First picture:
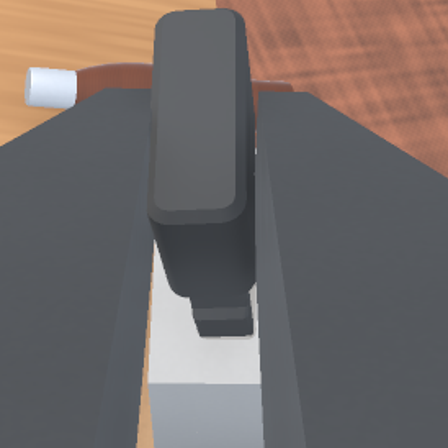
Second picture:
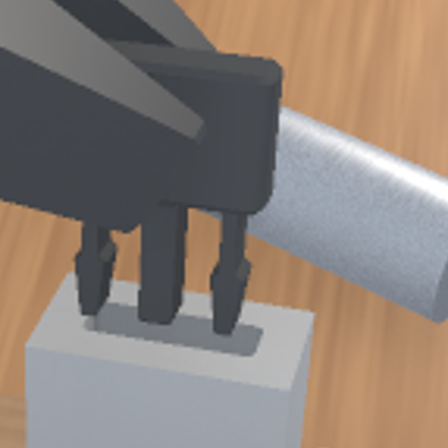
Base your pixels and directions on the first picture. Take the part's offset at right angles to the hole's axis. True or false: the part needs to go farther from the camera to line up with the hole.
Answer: True

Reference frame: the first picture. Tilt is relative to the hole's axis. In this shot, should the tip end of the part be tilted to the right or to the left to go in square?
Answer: It should be tilted to the left.

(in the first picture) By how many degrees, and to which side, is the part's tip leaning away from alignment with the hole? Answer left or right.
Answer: 6 degrees, right

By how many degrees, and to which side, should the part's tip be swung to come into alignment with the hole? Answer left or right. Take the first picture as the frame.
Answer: 6 degrees, left
